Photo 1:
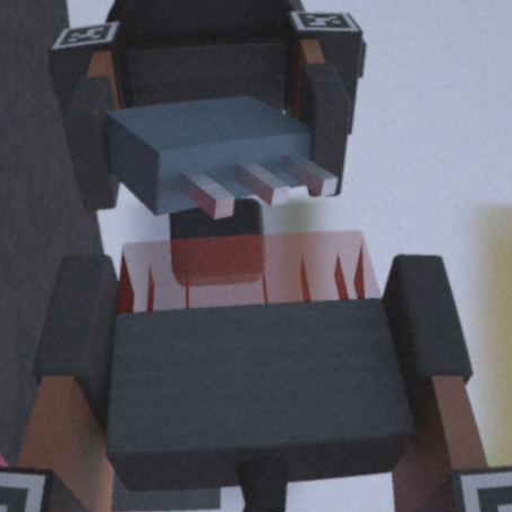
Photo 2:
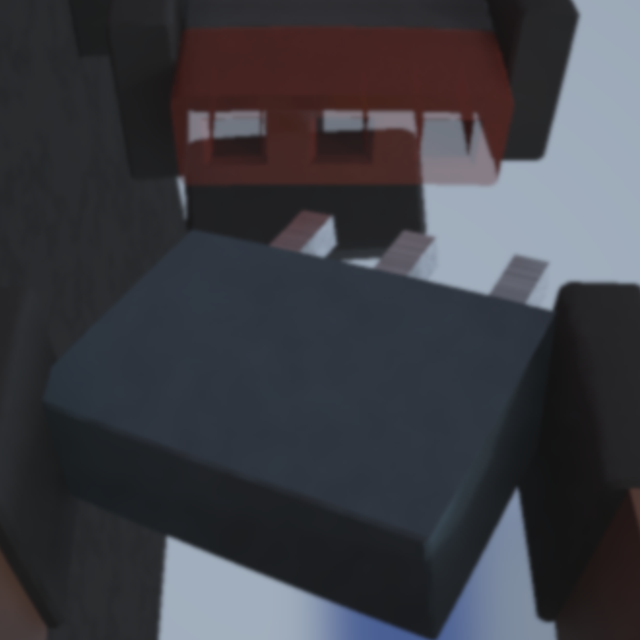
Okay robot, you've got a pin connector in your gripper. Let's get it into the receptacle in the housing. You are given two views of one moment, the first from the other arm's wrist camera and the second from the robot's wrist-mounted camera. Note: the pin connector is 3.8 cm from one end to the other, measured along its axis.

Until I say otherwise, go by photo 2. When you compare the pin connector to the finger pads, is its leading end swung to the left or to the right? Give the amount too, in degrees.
Right, 30 degrees
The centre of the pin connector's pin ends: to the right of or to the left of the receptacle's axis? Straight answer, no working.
Right
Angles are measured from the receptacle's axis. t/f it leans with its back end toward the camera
true
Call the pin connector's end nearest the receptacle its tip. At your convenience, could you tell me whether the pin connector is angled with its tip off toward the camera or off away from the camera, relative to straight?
Away
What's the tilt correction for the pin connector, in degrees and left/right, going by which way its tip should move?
29° left
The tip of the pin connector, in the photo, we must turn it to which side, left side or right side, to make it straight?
left
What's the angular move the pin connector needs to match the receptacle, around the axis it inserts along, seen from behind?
12 degrees clockwise
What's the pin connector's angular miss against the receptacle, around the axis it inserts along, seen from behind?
12 degrees counterclockwise
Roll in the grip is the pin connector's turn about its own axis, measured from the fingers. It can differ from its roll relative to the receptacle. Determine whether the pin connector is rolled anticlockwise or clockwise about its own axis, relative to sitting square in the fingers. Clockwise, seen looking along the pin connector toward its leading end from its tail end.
Anticlockwise
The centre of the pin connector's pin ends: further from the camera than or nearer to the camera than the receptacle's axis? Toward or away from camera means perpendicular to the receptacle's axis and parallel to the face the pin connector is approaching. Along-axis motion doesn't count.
Further
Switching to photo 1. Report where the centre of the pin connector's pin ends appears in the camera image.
x=280, y=196
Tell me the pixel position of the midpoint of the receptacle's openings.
x=244, y=265
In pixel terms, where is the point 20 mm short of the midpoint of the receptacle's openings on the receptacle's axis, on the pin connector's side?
x=237, y=186
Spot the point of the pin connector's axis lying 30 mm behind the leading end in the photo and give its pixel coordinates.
x=197, y=139
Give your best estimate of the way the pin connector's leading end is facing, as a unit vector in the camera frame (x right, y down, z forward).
[0.57, 0.59, -0.57]
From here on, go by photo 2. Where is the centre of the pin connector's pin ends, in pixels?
x=421, y=248
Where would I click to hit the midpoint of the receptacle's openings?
x=341, y=141
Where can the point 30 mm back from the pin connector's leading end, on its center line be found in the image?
x=268, y=447
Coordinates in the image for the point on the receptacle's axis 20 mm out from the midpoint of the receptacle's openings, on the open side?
x=348, y=274
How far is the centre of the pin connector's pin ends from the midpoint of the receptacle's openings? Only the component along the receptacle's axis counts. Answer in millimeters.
15.8 mm
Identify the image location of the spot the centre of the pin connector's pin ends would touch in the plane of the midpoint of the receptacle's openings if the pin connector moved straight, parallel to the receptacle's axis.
x=408, y=146
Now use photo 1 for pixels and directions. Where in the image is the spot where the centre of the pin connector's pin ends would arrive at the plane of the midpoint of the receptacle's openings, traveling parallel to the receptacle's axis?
x=291, y=259
